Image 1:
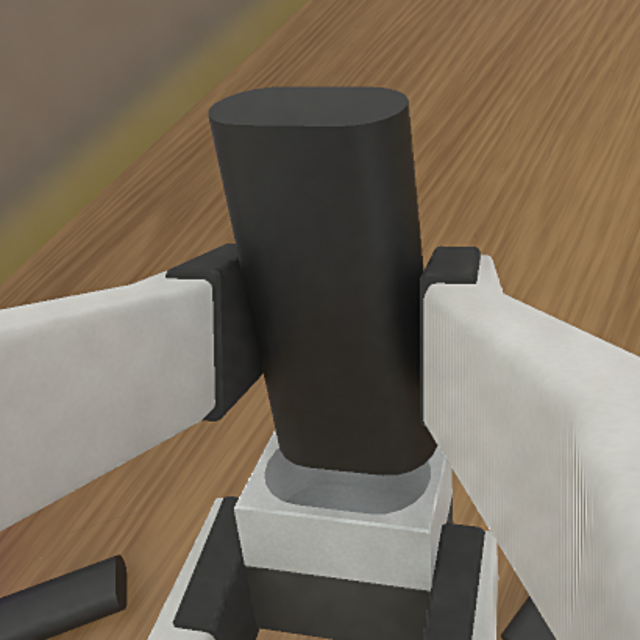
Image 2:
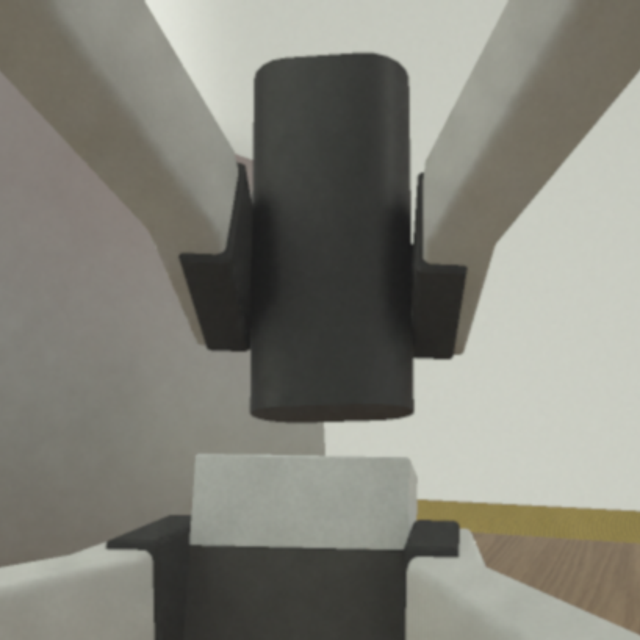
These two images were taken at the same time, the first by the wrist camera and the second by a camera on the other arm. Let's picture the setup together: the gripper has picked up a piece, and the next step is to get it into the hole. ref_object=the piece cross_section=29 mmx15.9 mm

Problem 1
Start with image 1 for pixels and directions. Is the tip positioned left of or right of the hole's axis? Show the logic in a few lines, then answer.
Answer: Tip at (358, 437), hole at (347, 470)
Gap along the axis ≈ 9.0 mm
Pushed straight in, it lands at (361, 474)
Its miss has a component of 13.6 px right
Scale that way ≈ 5.52 px/mm
Offset = 13.6 / 5.52 = 2.5 mm
Answer: Right

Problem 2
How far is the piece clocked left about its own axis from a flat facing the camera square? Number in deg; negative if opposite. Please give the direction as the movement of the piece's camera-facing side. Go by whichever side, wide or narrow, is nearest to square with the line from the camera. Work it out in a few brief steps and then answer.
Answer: Across its tip, its midline runs from (283, 429) to (436, 444)
Square to the camera, that would run from (277, 453) to (436, 421)
So it's rolled about 23° left
Answer: 23

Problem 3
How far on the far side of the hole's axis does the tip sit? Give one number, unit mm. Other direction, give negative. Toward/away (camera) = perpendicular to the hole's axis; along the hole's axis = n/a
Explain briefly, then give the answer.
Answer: Image 1: tip at (358, 437), hole at (347, 470)
Image 2: tip at (332, 414), hole at (314, 464)
Let g be the gap along the axis, d the offset away from image 1's camera, and s the offset to the right in image 1
s ≈ 2.5 mm
In image 1 it looks 5.3 mm out along the axis: 0.71 g + 0.71 d - 0.01 s = 5.3
In image 2 it looks 9.1 mm out along the axis: 0.99 g - 0.14 d - 0.02 s = 9.1
Solving: g = 9.0 mm, d = -1.5 mm
Answer: -1.5

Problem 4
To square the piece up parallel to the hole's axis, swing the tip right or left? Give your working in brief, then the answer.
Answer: Tip at (358, 437)
50 mm back along its center line: (320, 185)
If it were straight, that would be at (334, 182)
The difference has a component of 14.9 px left
At about 6.76 px/mm, that's 14.9 / 6.76 = 2.2 mm
Its rear end leans asin(2.2 / 50) = 3° that way, so its tip points right
Answer: Left

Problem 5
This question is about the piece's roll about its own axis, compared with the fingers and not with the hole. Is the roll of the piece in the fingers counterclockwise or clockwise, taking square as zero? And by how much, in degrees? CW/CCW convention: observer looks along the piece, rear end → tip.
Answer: Clockwise, 7 deg
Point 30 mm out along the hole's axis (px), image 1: (334, 337)
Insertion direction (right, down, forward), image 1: [0.02, 0.90, 0.43]
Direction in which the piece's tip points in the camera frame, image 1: [0.06, 0.90, 0.44]
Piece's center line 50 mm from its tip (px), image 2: (332, 147)
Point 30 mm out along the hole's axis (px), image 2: (322, 301)
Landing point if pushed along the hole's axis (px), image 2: (330, 464)
